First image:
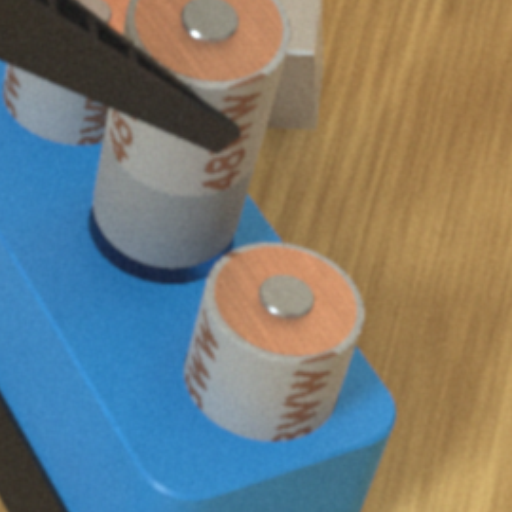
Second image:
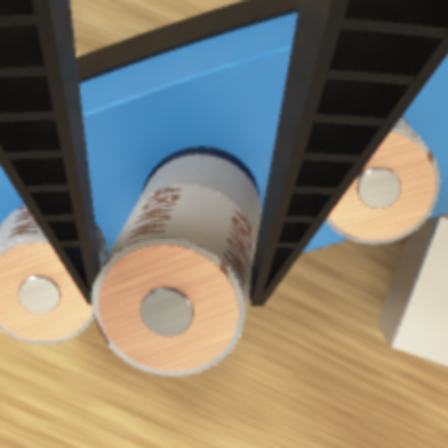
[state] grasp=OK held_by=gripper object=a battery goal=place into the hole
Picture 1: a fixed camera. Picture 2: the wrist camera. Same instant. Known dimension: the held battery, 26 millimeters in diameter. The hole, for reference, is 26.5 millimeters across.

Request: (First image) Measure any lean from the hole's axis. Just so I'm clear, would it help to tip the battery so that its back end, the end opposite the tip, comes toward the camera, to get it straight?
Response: No
